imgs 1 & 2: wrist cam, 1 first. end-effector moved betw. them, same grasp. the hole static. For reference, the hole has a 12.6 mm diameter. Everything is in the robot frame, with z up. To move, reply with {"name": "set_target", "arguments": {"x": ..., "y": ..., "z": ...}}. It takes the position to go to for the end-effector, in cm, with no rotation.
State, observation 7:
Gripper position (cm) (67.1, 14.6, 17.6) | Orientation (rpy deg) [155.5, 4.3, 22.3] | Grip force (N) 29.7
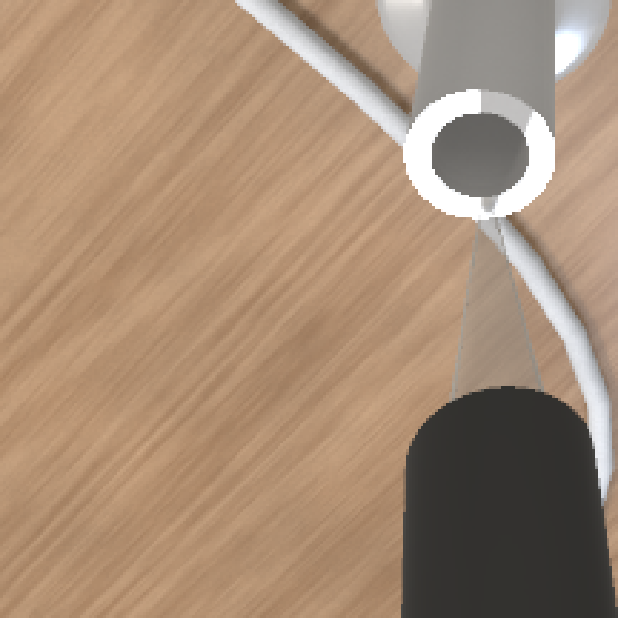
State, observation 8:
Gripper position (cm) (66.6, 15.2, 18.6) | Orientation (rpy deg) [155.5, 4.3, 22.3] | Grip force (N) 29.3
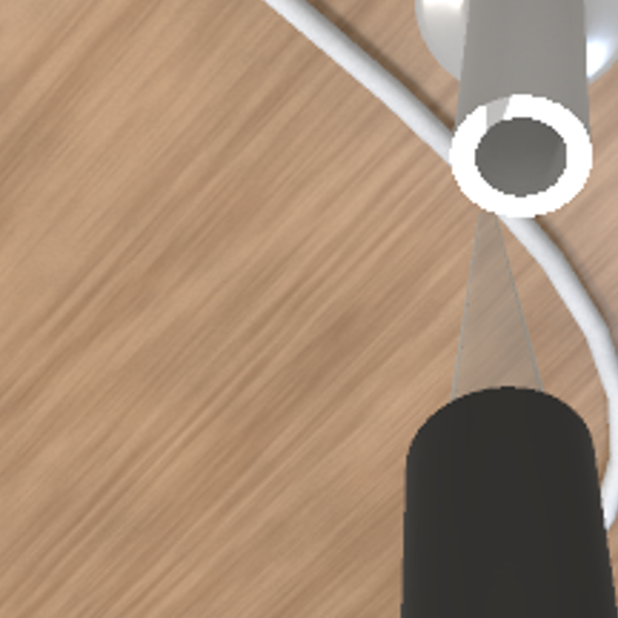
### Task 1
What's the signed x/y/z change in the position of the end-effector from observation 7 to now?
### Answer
(-0.5, 0.6, 1.0)

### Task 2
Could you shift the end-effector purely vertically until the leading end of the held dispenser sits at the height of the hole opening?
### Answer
{"name": "set_target", "arguments": {"x": 66.6, "y": 15.2, "z": 17.4}}

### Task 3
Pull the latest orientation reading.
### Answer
[155.5, 4.3, 22.3]
